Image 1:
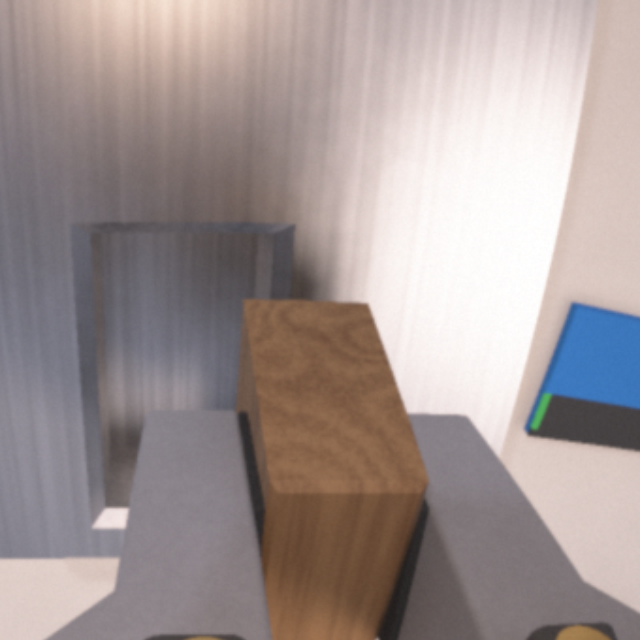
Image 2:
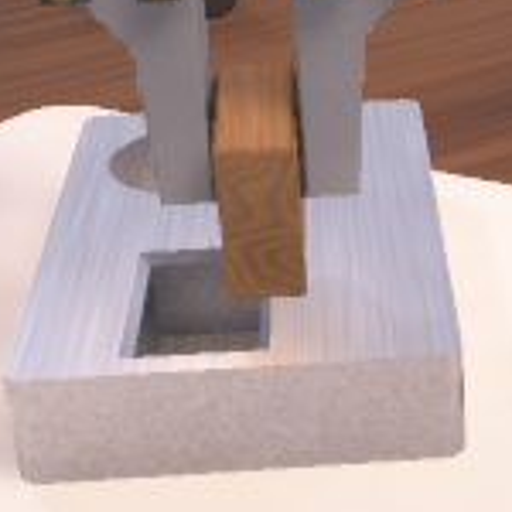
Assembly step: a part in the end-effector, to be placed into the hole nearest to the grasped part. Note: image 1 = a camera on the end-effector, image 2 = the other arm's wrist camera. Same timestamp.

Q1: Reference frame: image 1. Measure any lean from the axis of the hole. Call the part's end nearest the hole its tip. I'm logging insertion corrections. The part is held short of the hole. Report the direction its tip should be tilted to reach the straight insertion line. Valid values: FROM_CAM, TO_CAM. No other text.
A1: FROM_CAM
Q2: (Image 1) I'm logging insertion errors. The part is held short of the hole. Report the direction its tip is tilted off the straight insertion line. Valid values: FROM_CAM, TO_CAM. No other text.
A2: TO_CAM
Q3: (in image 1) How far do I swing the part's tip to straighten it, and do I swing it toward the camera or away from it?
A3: 7.0°, away from the camera
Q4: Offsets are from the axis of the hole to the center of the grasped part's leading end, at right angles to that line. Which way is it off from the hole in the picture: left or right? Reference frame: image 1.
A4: Right
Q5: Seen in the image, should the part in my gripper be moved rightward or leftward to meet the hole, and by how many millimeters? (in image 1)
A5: Leftward, 12.5 mm
